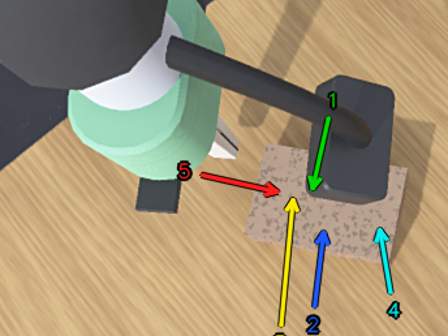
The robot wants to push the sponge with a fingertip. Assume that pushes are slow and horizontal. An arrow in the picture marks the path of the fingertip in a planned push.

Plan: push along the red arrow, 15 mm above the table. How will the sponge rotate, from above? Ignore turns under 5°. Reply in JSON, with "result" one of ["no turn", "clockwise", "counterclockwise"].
{"result": "no turn"}
